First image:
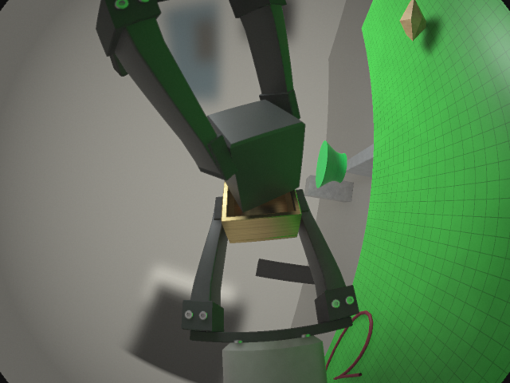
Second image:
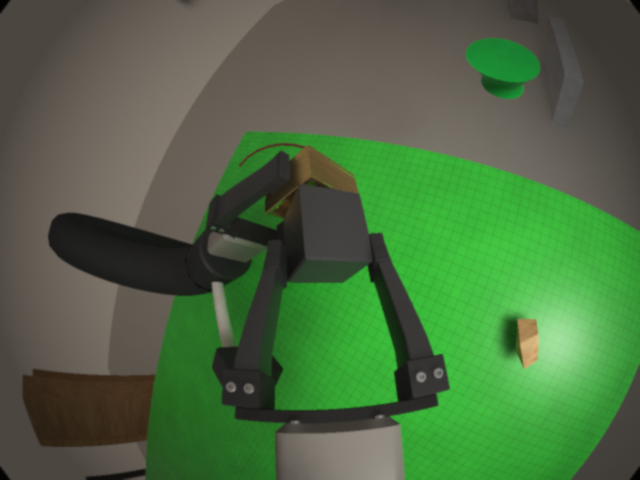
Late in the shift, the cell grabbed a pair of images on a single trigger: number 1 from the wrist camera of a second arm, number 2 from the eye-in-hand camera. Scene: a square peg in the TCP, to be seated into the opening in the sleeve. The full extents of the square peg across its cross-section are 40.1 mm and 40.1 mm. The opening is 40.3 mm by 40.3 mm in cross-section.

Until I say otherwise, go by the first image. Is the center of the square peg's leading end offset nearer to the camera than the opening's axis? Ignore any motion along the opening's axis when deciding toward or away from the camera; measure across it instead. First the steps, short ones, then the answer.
The first image: leading end at [257, 181], opening at [258, 188]
The second image: leading end at [319, 205], opening at [313, 208]
Let g be the gap along the axis, d the offset away from the first image's camera, and s the offset to the right in the first image
s ≈ -0.2 mm
In the first image it looks 5.1 mm out along the axis: 0.69 g + 0.72 d = 5.1
In the second image it looks -1.5 mm out along the axis: 0.83 g - 0.39 d + 0.4 s = -1.5
Solving: g = 1.1 mm, d = 6.0 mm
Answer: no

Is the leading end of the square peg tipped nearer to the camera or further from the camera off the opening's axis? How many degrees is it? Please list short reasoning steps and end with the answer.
If it were straight, the square peg would be seen about 46° from end-on
It's seen about 46° from end-on
Its rear end leans 46 - 46 = 0°
Answer: 0 degrees

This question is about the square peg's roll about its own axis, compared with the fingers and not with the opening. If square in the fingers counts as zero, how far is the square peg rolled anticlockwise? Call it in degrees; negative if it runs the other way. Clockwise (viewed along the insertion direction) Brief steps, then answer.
Across its leading end, its midline runs from [232, 191] to [281, 171]
Square in the fingers, that would run from [239, 198] to [273, 166]
So it's rolled about 23° clockwise
Answer: -23

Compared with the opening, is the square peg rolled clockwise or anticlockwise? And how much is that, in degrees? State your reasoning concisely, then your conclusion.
Across its leading end, its midline runs from [232, 191] to [281, 171]
Matched to the opening, that would run from [230, 183] to [285, 178]
So it's rolled about 24° anticlockwise
Answer: 24 degrees anticlockwise

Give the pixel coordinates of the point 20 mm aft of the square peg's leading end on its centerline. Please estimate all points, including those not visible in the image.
[255, 157]

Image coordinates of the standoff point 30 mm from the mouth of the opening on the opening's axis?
[255, 151]

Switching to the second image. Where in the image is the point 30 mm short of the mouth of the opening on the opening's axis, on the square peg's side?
[317, 248]

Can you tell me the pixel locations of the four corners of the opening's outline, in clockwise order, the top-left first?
[272, 212], [311, 181], [354, 205], [314, 228]

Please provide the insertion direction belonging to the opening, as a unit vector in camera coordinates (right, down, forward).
[-0.11, -0.89, 0.45]

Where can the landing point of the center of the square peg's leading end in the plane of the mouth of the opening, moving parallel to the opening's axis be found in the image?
[319, 204]

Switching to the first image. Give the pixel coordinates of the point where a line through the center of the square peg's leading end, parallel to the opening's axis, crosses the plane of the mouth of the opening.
[257, 182]

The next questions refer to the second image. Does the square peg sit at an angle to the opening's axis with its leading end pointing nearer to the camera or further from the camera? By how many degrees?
0 degrees
